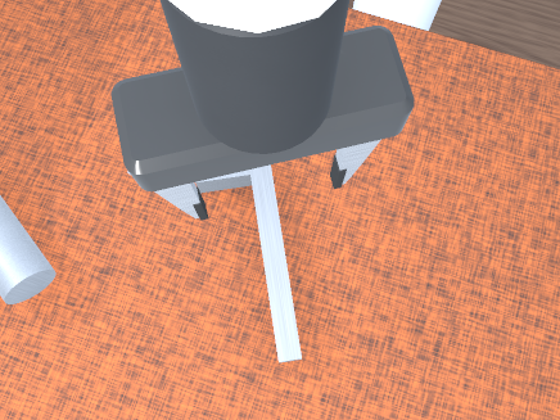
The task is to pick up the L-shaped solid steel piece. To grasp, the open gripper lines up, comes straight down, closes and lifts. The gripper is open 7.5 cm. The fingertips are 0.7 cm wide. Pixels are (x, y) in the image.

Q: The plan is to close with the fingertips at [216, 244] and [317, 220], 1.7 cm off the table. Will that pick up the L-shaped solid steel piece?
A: Yes
